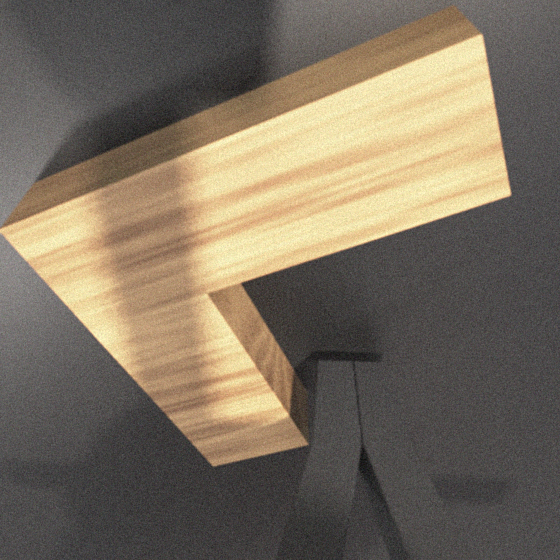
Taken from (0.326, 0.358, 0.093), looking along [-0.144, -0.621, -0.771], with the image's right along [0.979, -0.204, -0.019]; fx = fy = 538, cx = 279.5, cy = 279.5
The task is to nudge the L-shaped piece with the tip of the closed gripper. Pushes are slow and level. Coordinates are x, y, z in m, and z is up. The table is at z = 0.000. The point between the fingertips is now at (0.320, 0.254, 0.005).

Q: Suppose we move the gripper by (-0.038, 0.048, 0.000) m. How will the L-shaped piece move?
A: It slides, and turns clockwise by about 40° (seen from above).
